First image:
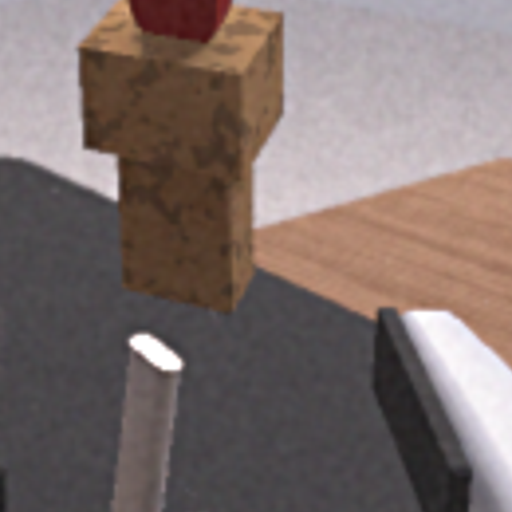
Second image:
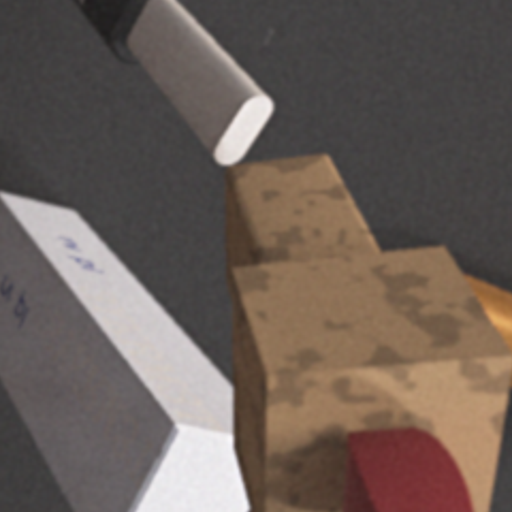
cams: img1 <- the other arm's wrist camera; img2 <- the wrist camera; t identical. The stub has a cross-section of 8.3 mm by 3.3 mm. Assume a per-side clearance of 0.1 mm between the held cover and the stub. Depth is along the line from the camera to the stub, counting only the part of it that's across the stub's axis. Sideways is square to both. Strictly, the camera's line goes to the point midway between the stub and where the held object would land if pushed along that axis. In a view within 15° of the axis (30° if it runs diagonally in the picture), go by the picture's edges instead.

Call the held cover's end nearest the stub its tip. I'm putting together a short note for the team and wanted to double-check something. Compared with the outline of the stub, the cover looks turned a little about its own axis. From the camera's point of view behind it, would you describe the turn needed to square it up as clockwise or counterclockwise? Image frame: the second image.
Clockwise
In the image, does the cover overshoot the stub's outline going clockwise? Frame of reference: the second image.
No.
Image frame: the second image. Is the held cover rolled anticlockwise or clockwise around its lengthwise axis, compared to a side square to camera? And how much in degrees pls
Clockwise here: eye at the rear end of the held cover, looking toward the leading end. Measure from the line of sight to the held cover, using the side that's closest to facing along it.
18 degrees clockwise
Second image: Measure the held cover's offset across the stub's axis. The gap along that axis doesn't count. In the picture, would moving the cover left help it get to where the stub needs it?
No
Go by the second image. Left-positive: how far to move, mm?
-3.2 mm
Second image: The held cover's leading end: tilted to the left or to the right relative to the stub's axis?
Right
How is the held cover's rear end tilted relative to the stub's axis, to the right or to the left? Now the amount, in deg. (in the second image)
8 degrees left
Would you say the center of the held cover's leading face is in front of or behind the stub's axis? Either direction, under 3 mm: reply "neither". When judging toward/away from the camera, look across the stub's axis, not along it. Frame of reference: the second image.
neither
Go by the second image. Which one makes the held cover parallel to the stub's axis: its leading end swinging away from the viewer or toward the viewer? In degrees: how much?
10 degrees toward
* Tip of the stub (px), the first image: (156, 352)
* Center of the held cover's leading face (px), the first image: (188, 281)
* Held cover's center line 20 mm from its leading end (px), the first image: (184, 144)
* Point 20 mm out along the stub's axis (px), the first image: (173, 210)
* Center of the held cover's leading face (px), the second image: (274, 222)
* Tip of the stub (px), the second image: (243, 131)
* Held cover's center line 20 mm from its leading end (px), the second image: (325, 342)
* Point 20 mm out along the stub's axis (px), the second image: (330, 232)
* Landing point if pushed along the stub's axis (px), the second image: (227, 162)
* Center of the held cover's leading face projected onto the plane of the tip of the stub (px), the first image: (177, 366)
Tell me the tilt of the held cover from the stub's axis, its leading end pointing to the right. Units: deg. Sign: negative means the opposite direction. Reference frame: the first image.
+7
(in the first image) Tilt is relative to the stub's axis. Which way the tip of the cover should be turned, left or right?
It should be turned to the left.
